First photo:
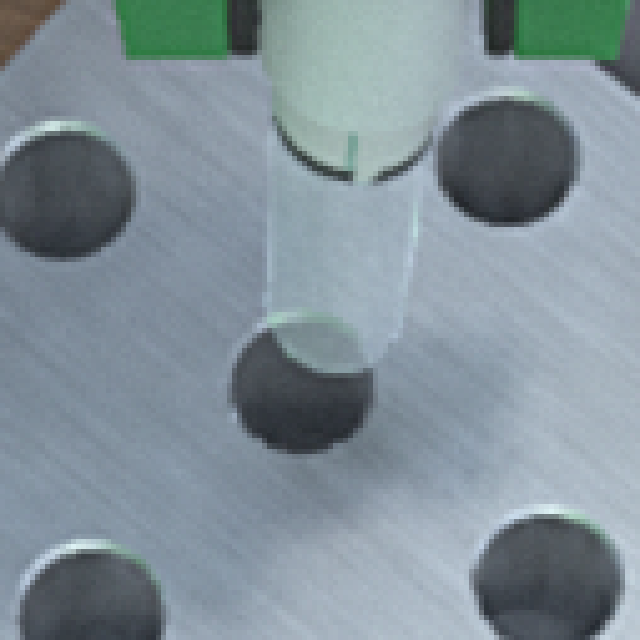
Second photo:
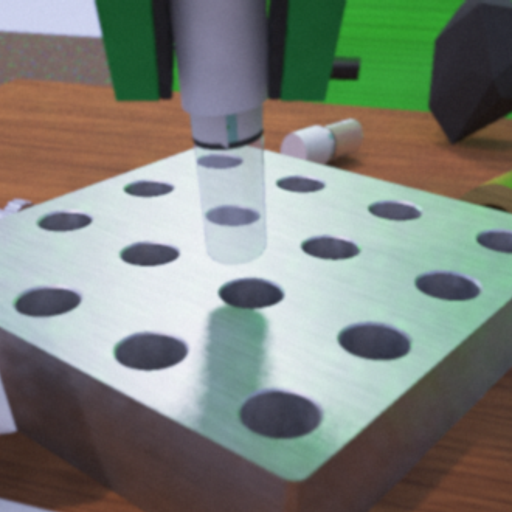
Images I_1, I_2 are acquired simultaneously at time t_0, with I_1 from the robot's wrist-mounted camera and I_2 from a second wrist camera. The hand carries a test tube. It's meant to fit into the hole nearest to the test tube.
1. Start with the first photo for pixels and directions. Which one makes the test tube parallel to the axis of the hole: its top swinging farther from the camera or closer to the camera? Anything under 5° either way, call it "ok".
ok
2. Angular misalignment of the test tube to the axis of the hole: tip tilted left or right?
left
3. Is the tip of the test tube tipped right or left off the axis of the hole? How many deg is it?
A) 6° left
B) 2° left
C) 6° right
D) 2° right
A
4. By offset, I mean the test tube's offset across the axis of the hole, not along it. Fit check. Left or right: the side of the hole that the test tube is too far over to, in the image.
Right
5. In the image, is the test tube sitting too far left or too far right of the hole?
Right
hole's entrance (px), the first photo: x=301, y=382
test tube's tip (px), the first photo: x=334, y=318
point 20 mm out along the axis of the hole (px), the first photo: x=288, y=202
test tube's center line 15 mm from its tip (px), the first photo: x=348, y=160
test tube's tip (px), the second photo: x=236, y=251
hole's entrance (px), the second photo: x=251, y=292
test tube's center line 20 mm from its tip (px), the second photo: x=227, y=127
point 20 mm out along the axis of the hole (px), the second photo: x=256, y=179
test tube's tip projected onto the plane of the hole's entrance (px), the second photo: x=235, y=292
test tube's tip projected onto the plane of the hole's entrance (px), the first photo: x=336, y=382
